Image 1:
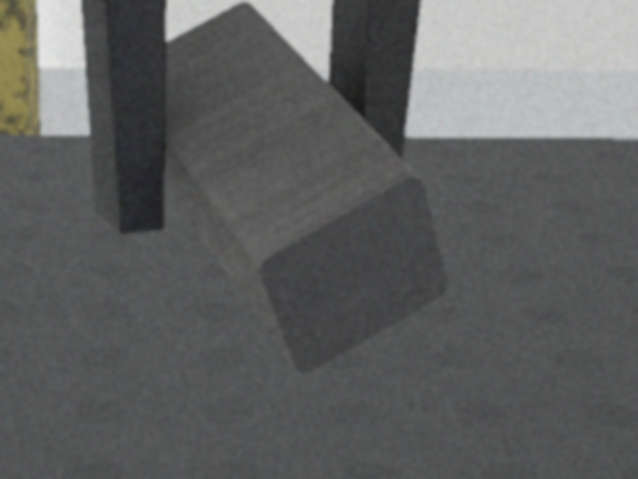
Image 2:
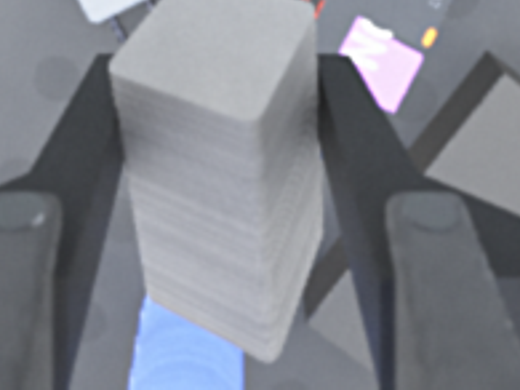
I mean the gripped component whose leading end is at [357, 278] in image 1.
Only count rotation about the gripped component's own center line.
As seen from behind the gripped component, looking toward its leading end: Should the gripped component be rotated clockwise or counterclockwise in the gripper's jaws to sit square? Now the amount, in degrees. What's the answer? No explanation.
counterclockwise, 27°
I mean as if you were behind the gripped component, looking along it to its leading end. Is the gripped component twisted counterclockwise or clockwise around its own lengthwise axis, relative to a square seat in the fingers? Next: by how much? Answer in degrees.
clockwise, 27°
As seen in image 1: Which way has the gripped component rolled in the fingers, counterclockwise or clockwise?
counterclockwise
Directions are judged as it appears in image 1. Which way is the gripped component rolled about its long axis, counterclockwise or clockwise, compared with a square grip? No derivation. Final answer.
counterclockwise
